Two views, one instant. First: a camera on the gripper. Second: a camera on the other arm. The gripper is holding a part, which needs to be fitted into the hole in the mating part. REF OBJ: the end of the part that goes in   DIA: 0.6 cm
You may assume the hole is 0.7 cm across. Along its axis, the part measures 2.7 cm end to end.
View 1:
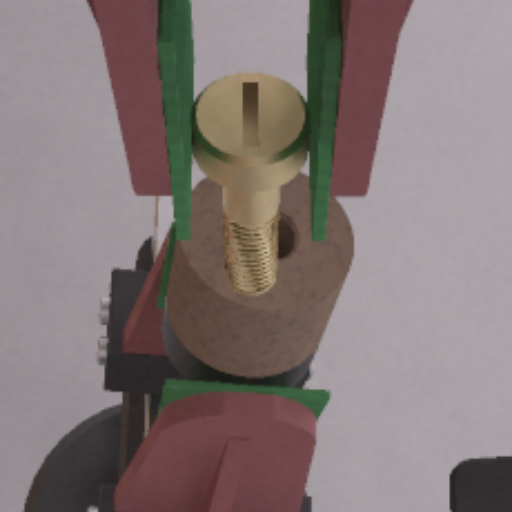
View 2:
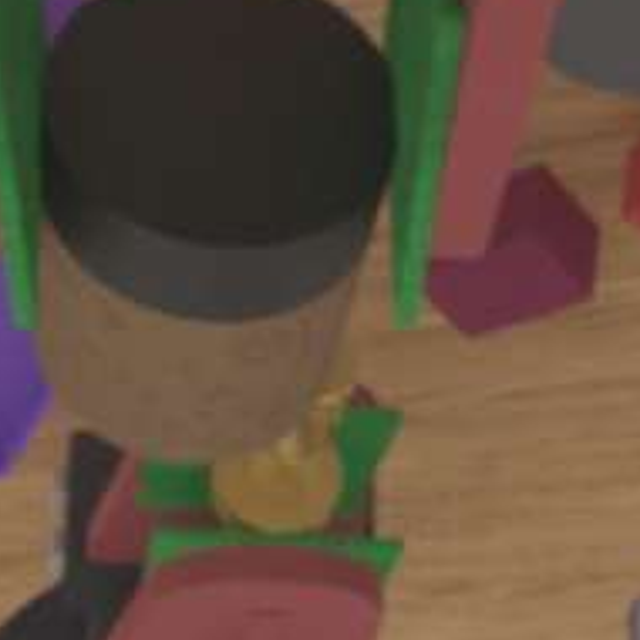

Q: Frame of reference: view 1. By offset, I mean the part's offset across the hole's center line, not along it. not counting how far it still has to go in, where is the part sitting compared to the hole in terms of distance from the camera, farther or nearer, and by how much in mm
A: nearer, 11.8 mm

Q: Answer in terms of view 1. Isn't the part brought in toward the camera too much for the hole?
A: Yes

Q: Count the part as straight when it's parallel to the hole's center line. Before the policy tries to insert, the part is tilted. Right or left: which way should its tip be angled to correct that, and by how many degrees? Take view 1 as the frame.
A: Left, 9 degrees

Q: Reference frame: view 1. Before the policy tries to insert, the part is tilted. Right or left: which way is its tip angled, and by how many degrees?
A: Right, 9 degrees

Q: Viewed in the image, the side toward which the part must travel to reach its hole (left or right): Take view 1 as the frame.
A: Right
